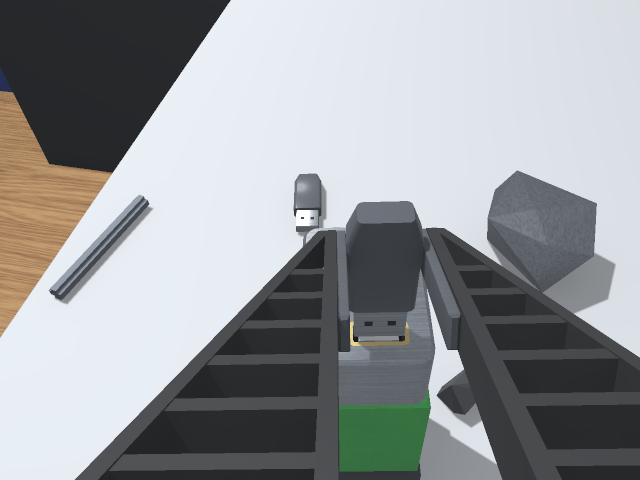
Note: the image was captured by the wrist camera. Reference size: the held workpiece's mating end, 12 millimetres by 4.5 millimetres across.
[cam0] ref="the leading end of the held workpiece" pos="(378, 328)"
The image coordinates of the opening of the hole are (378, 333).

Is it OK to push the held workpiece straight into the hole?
Yes. It's lined up and straight, so slide it straight in.
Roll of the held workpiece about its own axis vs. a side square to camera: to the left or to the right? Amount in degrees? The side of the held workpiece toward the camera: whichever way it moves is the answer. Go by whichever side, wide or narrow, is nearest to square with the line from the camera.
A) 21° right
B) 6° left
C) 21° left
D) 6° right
D
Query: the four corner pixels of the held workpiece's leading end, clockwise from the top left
(353, 321), (403, 320), (404, 336), (353, 337)
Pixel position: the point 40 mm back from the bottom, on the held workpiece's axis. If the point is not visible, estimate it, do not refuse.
(385, 212)
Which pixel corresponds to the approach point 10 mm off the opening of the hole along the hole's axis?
(380, 309)
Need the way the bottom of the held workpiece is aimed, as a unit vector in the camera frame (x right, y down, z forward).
[0.04, 0.66, 0.75]
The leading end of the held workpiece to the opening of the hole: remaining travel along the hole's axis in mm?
2.0 mm
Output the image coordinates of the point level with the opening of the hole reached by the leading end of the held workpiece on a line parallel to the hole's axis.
(378, 333)
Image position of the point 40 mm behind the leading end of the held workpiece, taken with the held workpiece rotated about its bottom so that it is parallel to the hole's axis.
(385, 211)
